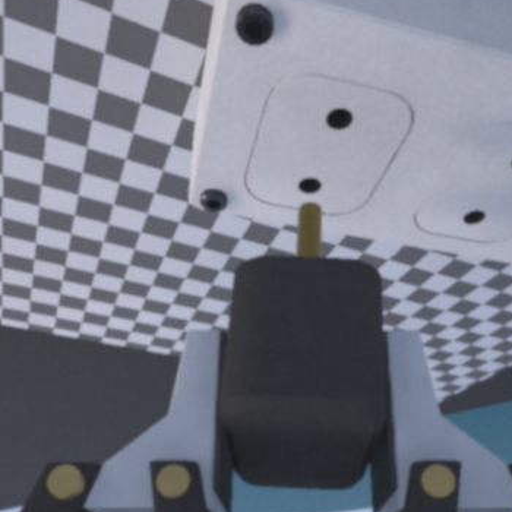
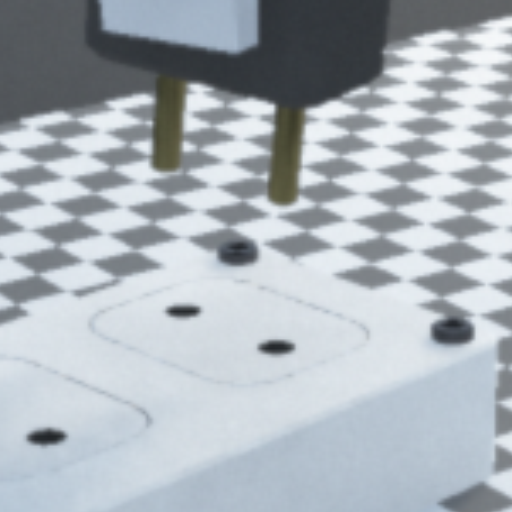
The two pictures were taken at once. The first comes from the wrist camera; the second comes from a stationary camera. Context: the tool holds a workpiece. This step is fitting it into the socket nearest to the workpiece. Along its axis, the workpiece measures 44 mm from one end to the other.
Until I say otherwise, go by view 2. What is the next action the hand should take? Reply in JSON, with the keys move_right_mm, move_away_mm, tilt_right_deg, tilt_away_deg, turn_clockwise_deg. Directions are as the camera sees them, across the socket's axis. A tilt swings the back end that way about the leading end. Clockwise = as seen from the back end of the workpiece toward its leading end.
{"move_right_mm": 0.6, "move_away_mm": -4.2, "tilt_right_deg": -5, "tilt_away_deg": 0, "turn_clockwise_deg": 15}
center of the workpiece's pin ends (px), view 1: [308, 243]
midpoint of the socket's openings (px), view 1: [323, 154]
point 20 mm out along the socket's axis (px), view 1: [326, 235]
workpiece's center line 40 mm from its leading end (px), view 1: [301, 431]
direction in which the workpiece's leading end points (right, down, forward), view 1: [0.05, -0.89, 0.45]
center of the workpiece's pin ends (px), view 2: [223, 186]
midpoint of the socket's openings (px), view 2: [229, 328]
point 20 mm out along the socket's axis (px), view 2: [227, 195]
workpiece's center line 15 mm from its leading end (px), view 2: [231, 84]
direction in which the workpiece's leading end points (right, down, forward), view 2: [-0.12, 0.93, 0.34]
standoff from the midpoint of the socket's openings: 19.9 mm
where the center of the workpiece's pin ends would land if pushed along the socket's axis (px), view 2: [224, 317]
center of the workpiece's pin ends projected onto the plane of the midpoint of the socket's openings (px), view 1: [307, 164]

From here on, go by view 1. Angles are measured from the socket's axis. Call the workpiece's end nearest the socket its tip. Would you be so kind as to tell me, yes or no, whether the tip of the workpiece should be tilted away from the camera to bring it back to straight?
No
